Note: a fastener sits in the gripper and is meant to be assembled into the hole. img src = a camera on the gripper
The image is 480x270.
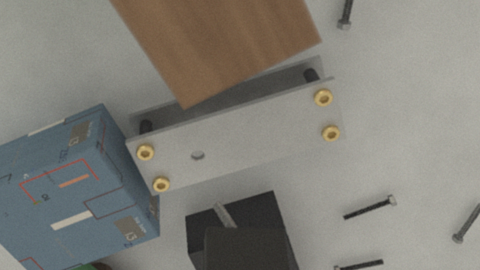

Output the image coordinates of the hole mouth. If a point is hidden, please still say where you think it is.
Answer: (197, 156)

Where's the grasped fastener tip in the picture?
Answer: (217, 205)

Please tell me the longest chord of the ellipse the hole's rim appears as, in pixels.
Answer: 12

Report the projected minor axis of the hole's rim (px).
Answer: 9

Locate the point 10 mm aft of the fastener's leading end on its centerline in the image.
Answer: (228, 223)

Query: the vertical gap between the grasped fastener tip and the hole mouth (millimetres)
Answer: 28

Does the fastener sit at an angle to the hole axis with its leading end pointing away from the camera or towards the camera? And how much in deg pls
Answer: 10° away

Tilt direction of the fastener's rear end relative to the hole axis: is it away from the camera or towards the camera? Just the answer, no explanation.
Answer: towards

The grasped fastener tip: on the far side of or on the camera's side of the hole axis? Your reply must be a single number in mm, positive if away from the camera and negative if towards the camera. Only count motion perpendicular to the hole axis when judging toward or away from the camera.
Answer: -2
